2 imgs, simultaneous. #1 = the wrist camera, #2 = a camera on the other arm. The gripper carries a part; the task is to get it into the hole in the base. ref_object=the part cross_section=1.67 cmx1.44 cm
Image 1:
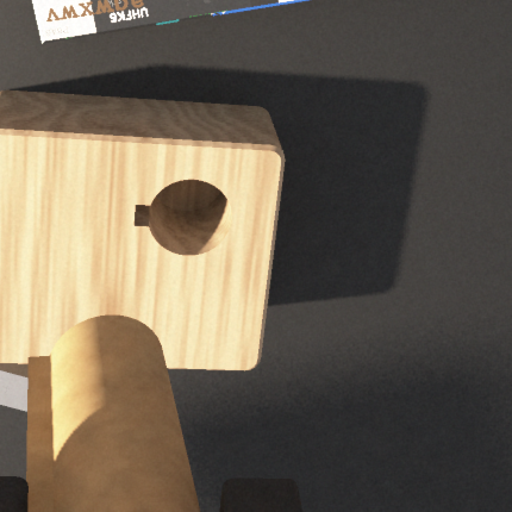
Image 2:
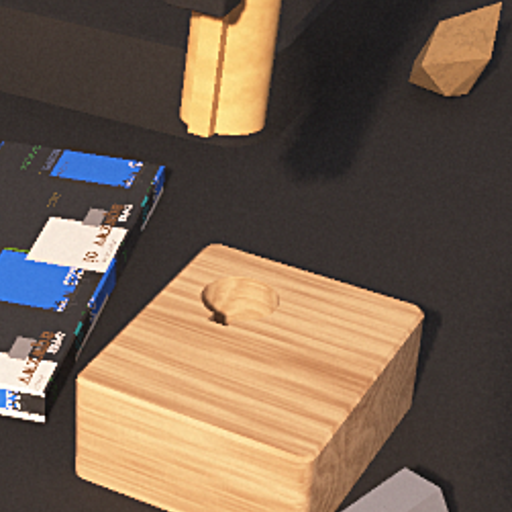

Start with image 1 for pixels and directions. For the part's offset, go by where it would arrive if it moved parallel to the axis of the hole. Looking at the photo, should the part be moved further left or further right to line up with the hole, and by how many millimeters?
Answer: Further right, 11.8 mm

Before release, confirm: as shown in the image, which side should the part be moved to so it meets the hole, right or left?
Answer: Right

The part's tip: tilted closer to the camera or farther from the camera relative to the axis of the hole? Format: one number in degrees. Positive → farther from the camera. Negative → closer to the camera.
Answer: 0

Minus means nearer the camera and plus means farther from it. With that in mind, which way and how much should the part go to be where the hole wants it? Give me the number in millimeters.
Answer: +1.1 mm

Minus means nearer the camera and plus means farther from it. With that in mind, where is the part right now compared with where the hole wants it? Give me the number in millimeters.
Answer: -1.1 mm

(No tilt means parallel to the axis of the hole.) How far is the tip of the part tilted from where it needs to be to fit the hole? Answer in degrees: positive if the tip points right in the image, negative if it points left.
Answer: -8°

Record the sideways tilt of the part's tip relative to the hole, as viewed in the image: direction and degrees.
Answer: Left, 8°
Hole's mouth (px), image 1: (190, 218)
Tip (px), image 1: (106, 365)
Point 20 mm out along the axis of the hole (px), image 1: (194, 277)
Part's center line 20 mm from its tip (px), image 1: (121, 485)
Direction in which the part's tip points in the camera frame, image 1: [-0.22, -0.31, 0.93]
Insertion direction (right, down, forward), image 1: [-0.08, -0.30, 0.95]
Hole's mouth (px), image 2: (240, 298)
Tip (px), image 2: (222, 118)
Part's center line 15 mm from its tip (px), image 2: (233, 33)
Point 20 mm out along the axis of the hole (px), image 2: (247, 205)
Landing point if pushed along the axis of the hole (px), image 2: (209, 328)
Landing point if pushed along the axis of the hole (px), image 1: (122, 212)
